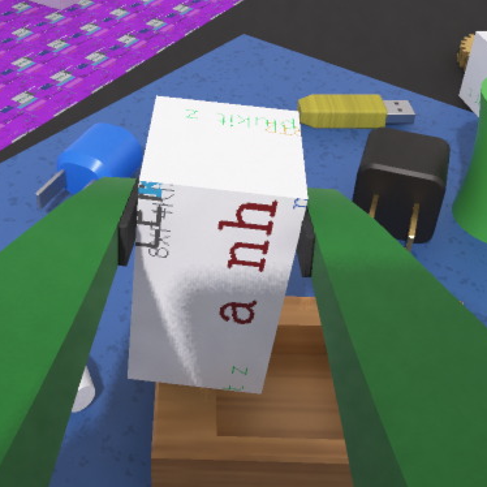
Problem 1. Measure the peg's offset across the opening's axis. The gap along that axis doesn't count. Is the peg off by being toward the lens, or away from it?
Away from the lens, 3 mm.

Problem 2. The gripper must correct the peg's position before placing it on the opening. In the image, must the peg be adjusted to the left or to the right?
To the right

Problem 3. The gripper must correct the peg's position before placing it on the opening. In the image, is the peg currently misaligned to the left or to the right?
To the left

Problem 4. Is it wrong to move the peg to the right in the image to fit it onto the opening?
No

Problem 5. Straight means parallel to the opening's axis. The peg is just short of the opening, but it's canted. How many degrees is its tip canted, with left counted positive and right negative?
+4°

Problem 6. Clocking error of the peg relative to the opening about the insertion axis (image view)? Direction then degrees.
CW 3 deg

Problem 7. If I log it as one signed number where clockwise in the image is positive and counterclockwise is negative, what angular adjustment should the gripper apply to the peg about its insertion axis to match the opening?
-3°

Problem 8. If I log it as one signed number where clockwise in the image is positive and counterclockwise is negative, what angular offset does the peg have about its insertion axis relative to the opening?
3°
